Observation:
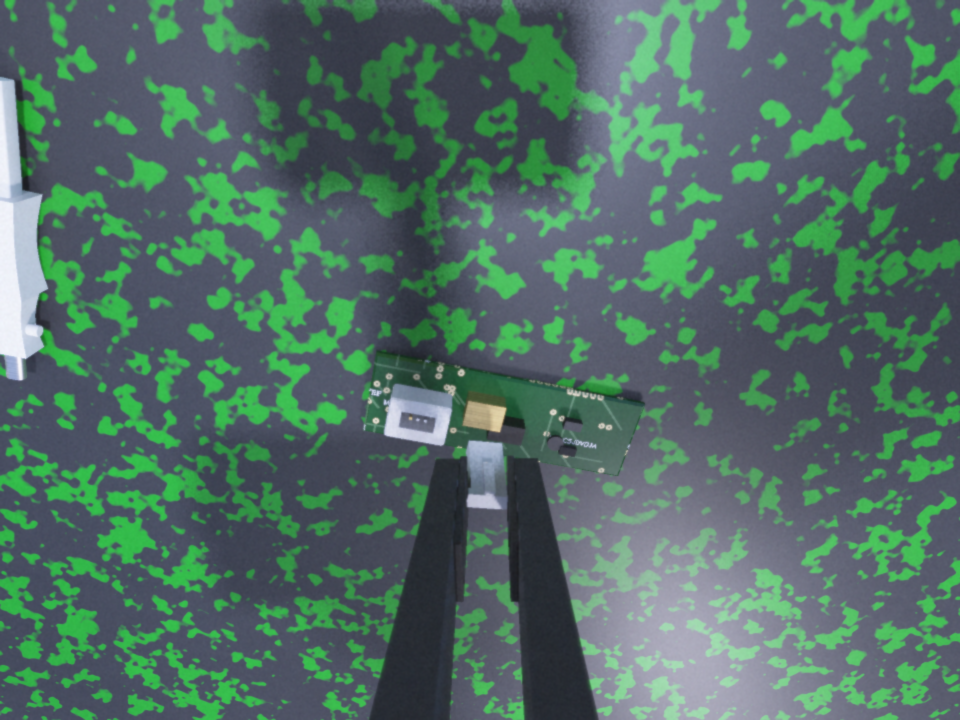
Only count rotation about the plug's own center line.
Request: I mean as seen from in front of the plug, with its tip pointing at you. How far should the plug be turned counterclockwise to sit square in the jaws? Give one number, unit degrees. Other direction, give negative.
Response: -11.4
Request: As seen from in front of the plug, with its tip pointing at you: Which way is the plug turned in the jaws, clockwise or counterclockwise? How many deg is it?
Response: 11.4° counterclockwise
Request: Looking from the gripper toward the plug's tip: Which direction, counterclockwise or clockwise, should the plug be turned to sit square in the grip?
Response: counterclockwise
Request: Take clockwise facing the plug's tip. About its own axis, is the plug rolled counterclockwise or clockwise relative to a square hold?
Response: counterclockwise
